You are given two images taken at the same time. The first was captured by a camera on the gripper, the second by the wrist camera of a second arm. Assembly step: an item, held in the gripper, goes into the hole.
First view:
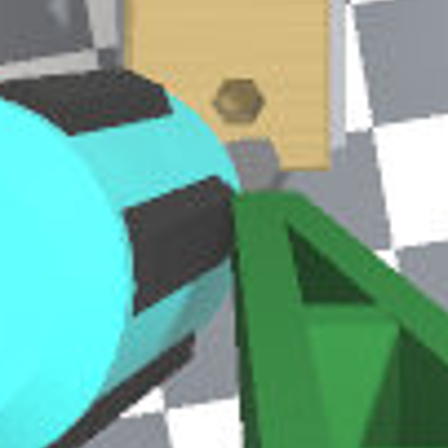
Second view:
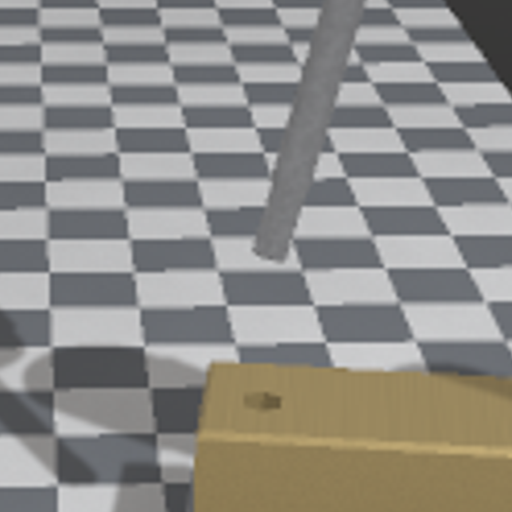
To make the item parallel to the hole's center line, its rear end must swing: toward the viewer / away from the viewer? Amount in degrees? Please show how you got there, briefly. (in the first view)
Tip at [256, 161]
50 mm back along its center line: [153, 201]
If it were straight, that would be at [279, 352]
The difference has a component of 153.3 px toward the viewer
At about 12.12 px/mm, that's 153.3 / 12.12 = 12.6 mm
Its rear end leans asin(12.6 / 50) = 15° that way, so its tip points away from the viewer
Answer: 15° away

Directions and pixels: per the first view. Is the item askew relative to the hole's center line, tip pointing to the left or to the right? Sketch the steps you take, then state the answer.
Tip at [256, 161]
50 mm back along its center line: [153, 201]
If it were straight, that would be at [279, 352]
The difference has a component of 108.9 px to the left
At about 12.73 px/mm, that's 108.9 / 12.73 = 8.6 mm
Its rear end leans asin(8.6 / 50) = 10° that way, so its tip points to the right
Answer: Right

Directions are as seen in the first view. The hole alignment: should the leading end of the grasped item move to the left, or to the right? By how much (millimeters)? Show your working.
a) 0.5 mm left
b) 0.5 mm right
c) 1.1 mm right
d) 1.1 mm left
Tip at [256, 161], hole at [238, 101]
Gap along the axis ≈ 22.2 mm
Pushed straight in, it lands at [249, 101]
Its miss has a component of 10.3 px to the right
Scale that way ≈ 9.04 px/mm
Offset = 10.3 / 9.04 = 1.1 mm
Answer: d
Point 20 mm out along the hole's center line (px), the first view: [244, 155]
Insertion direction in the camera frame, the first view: [0.01, -0.14, 0.99]
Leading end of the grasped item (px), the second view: [268, 256]
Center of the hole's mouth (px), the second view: [262, 401]
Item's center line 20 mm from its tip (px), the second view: [311, 112]
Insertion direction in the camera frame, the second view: [-0.03, 0.92, 0.39]
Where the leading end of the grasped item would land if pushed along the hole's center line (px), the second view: [262, 405]
